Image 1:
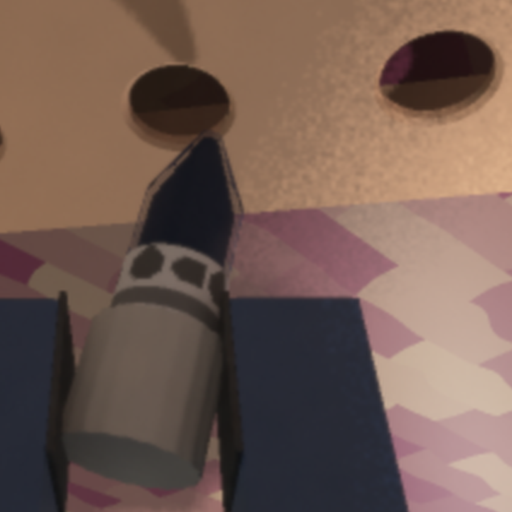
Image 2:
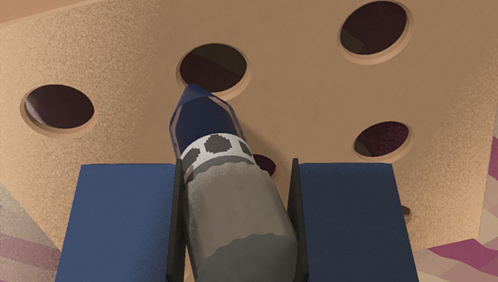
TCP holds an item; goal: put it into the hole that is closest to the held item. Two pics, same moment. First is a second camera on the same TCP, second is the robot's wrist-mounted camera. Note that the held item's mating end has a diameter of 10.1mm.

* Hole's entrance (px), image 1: (178, 109)
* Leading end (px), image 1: (211, 138)
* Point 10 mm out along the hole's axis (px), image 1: (171, 175)
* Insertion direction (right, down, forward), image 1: [0.08, -0.79, 0.60]
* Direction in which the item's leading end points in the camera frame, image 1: [0.23, -0.83, 0.52]
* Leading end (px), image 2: (191, 90)
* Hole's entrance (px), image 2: (214, 74)
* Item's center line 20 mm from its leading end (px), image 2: (219, 174)
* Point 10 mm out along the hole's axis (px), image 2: (218, 115)
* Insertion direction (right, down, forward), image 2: [-0.11, -0.71, 0.70]
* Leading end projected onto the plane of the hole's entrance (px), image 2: (190, 74)
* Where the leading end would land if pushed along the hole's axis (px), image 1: (212, 113)
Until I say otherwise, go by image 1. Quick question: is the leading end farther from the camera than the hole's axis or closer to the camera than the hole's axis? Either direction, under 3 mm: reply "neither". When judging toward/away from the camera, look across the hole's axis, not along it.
neither
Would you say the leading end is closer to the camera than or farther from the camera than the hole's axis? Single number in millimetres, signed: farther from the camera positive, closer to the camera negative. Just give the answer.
0.1
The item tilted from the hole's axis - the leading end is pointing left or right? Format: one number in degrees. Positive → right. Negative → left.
8
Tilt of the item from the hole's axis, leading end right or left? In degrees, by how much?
8° right
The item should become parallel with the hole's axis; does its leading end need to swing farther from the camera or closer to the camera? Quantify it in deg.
5° farther
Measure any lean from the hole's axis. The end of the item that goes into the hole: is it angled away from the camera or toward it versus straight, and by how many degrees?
Toward the camera, 5°
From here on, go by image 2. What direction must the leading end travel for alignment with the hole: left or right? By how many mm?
3.8 mm right
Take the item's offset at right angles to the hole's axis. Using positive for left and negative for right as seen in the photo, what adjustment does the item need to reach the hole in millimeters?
-3.8 mm
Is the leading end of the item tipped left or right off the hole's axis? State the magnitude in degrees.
8° left
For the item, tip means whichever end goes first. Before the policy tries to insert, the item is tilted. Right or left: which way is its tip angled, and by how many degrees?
Left, 8 degrees
